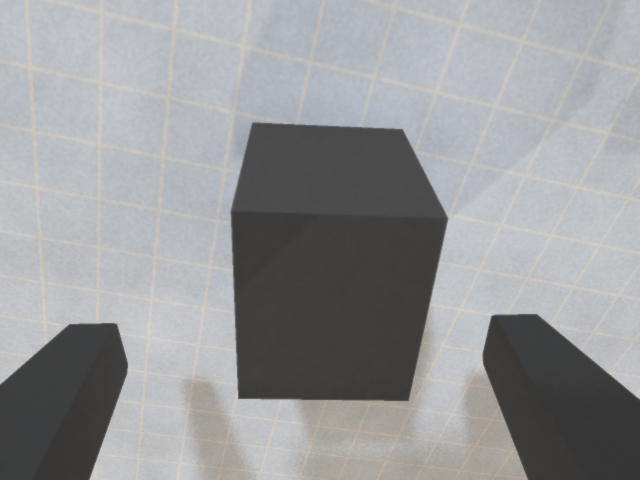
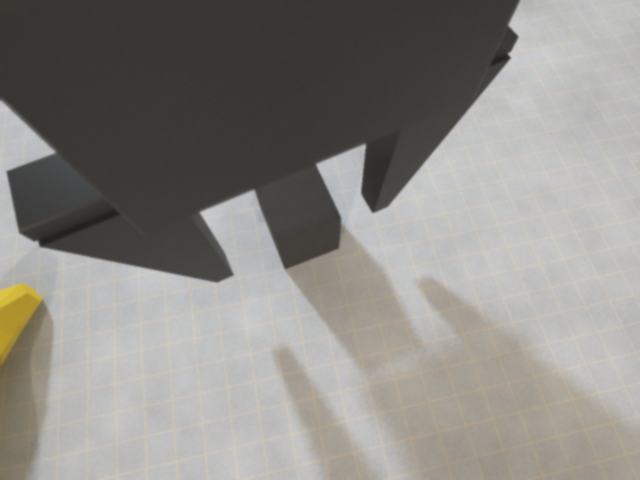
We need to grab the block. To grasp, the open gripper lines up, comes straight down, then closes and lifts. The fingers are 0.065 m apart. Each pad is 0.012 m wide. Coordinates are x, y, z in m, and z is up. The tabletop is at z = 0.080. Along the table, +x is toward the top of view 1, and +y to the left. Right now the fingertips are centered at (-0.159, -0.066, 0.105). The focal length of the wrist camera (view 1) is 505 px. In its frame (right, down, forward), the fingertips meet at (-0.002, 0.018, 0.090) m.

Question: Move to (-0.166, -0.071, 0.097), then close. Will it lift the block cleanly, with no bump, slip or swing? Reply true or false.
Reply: true

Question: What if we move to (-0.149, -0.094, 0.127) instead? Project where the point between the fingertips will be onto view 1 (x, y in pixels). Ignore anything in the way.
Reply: (521, 394)

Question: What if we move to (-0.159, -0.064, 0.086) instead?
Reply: (296, 277)
